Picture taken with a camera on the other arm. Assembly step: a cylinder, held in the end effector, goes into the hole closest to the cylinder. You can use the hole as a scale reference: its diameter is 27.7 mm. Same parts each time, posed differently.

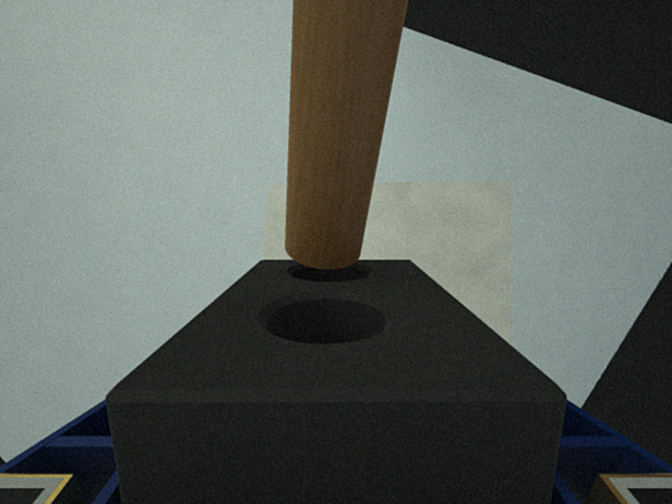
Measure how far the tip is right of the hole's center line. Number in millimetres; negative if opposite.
-2.3
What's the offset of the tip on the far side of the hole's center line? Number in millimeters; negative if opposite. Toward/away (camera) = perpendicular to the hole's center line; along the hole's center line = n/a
+0.4
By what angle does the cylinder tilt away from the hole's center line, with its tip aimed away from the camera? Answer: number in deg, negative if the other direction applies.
+21
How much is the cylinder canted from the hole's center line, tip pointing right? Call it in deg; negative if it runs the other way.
-6
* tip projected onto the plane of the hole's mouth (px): (323, 269)

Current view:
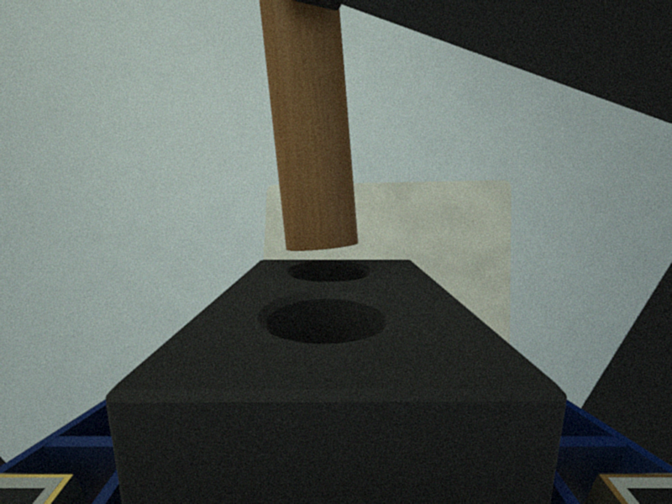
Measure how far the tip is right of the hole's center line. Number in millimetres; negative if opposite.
-2.6
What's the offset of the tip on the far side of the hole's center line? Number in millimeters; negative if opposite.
+6.1
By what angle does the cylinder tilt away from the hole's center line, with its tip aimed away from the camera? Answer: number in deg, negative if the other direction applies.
-4
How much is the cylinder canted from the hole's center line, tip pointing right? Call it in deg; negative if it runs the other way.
+5
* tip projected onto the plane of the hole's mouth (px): (322, 266)

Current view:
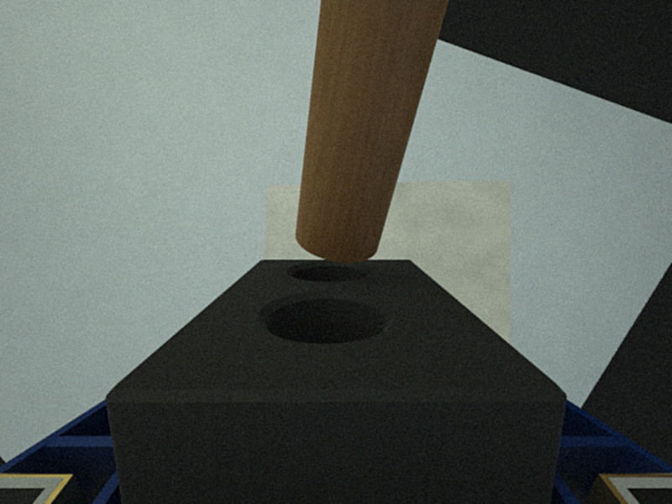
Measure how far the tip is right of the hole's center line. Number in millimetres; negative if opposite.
+2.6
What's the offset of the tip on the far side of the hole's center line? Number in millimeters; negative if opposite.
-8.8
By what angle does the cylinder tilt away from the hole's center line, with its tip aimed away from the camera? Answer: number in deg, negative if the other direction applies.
+22
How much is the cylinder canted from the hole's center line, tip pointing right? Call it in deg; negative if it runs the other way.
-9
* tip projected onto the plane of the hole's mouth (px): (337, 276)

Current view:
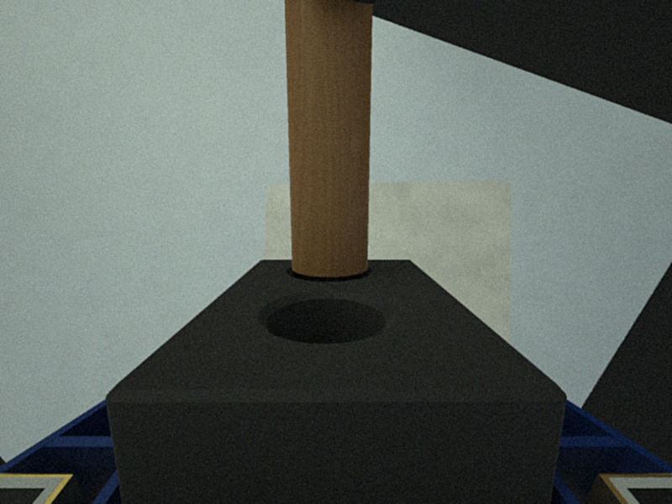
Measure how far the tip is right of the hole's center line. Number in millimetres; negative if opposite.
+0.1
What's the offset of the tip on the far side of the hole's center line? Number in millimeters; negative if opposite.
0.0
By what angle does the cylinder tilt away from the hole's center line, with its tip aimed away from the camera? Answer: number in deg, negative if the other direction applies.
0
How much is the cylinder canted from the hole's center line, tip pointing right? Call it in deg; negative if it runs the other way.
0
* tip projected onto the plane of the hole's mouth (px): (329, 269)

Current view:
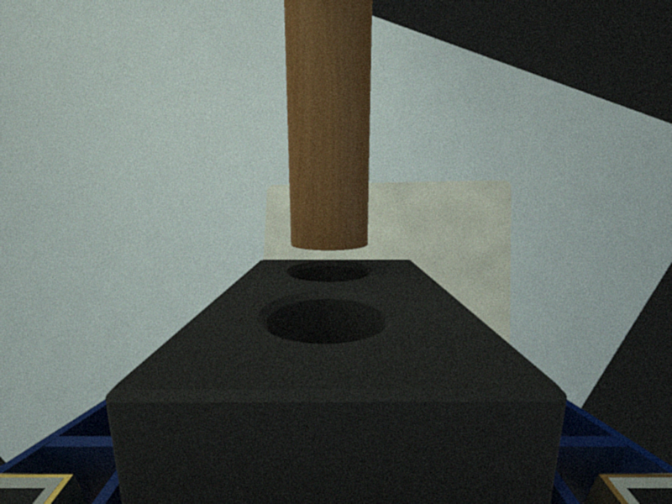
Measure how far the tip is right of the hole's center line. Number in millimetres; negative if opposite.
0.0
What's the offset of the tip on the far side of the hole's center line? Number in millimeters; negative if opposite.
0.0
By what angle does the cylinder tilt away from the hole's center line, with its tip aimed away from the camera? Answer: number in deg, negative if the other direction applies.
0
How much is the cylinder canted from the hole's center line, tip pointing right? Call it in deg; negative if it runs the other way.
0
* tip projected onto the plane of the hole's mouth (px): (329, 269)

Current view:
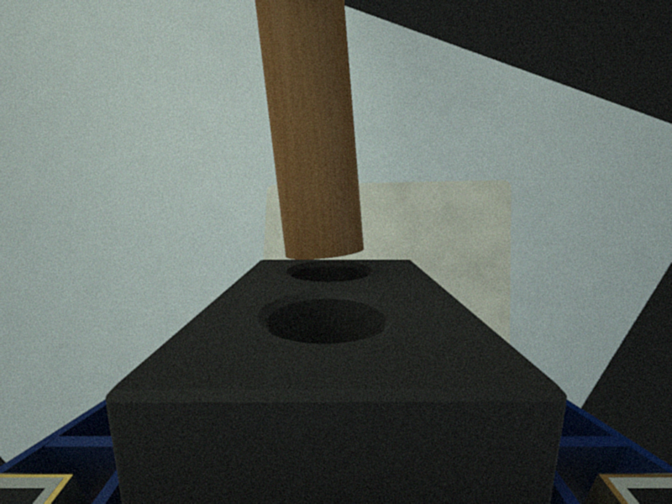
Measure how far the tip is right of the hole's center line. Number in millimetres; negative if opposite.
-1.6
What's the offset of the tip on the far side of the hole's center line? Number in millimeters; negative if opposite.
-3.1
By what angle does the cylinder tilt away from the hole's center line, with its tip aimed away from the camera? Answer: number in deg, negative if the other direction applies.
-2
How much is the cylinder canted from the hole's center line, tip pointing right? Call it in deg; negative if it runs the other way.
+5
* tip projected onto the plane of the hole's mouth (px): (325, 272)

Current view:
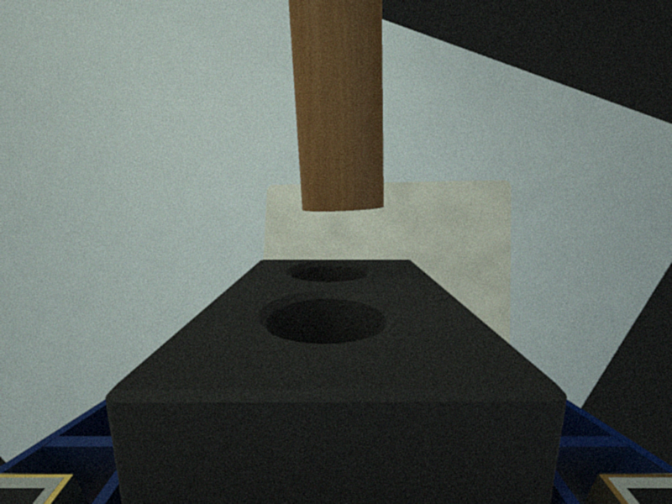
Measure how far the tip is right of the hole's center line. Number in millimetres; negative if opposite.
+4.7
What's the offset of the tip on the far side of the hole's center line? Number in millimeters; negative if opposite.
-4.1
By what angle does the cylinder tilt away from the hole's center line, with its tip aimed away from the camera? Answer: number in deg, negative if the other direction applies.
+1
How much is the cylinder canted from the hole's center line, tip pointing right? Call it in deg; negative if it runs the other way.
+2
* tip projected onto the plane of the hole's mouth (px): (342, 272)

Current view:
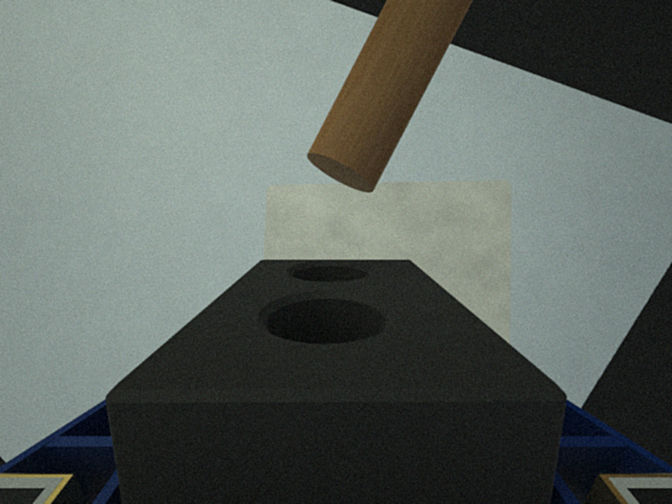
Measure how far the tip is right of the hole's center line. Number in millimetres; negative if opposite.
+3.9
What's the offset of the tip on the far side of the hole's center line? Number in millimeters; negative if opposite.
+6.6
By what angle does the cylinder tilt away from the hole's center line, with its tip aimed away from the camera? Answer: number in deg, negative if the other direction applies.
-10
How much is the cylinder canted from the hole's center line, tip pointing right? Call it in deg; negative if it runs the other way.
-28
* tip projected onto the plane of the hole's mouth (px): (340, 265)
